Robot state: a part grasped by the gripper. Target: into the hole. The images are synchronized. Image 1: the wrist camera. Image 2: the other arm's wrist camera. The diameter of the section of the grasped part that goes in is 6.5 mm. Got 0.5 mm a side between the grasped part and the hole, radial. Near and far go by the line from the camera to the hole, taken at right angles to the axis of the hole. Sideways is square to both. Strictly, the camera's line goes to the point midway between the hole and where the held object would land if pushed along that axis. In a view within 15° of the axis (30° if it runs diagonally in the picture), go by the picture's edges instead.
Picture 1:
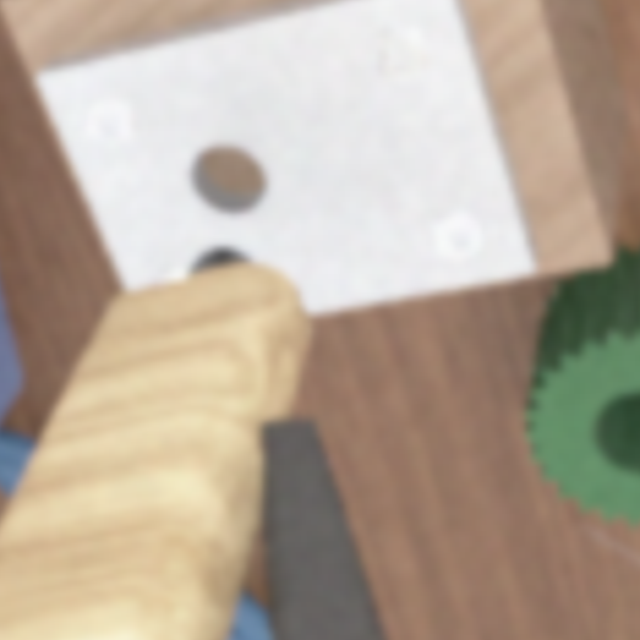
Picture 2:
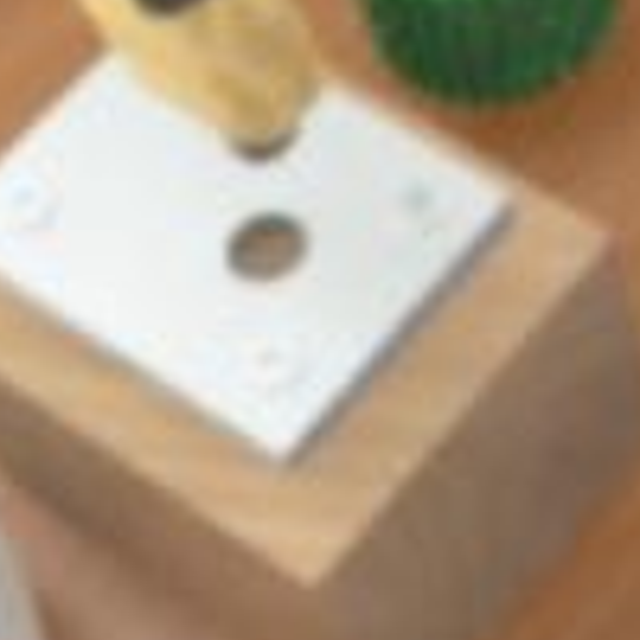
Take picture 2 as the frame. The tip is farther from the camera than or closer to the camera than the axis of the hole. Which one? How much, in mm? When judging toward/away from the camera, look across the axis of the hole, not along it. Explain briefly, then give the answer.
Picture 2: tip at [264, 134], hole at [266, 247]
Picture 1: tip at [226, 277], hole at [228, 179]
Let g be the gap along the axis, d the offset away from picture 2's camera, and s the offset to the right in picture 2
s ≈ 3.5 mm
In picture 2 it looks 8.5 mm out along the axis: 0.57 g + 0.82 d - 0.01 s = 8.5
In picture 1 it looks 7.7 mm out along the axis: 0.52 g - 0.22 d + 0.83 s = 7.7
Solving: g = 10.5 mm, d = 3.1 mm
Answer: farther, 3.1 mm
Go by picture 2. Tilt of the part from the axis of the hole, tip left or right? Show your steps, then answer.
Tip at [264, 134]
10 mm back along its center line: [223, 62]
If it were straight, that would be at [235, 63]
The difference has a component of 10.1 px left
At about 12.97 px/mm, that's 10.1 / 12.97 = 0.8 mm
Its tail end leans asin(0.8 / 10) = 5° that way, so its tip points right
Answer: right
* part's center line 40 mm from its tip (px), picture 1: [121, 548]
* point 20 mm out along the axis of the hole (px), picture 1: [169, 290]
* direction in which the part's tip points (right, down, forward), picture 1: [0.12, -0.46, 0.88]
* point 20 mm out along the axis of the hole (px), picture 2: [206, 113]
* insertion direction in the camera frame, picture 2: [0.05, 0.55, 0.84]
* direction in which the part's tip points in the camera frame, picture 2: [0.15, 0.56, 0.82]
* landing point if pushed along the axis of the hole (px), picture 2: [294, 203]
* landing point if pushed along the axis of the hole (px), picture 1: [253, 220]
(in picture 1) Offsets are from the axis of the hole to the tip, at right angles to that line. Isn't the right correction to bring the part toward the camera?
Yes
